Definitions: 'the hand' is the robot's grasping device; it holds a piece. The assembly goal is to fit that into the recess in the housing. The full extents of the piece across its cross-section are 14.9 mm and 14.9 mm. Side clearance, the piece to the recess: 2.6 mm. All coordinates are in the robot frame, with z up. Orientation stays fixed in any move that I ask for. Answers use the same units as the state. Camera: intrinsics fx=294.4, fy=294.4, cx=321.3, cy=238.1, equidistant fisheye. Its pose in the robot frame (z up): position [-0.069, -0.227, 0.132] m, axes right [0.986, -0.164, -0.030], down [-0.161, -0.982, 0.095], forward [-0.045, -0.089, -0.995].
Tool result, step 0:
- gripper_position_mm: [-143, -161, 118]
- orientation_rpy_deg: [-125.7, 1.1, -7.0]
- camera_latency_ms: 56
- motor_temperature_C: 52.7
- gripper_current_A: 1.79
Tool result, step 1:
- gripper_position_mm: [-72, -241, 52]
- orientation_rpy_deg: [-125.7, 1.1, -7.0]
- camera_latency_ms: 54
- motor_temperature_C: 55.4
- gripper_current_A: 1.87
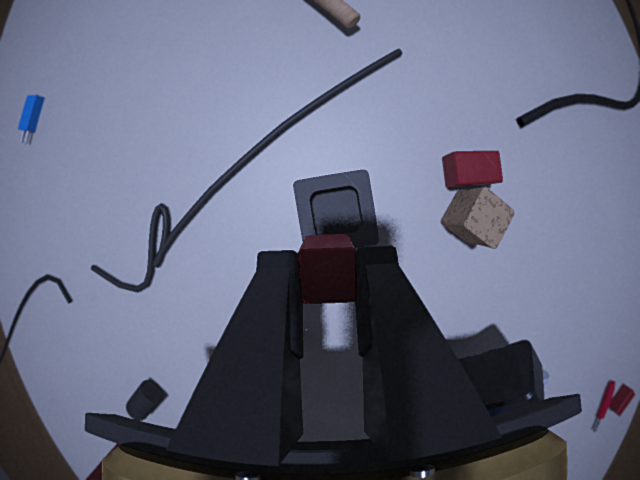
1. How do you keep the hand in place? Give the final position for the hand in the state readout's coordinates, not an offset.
[-72, -241, 52]

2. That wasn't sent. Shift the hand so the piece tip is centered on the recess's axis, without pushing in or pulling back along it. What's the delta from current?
[6, 14, 0]
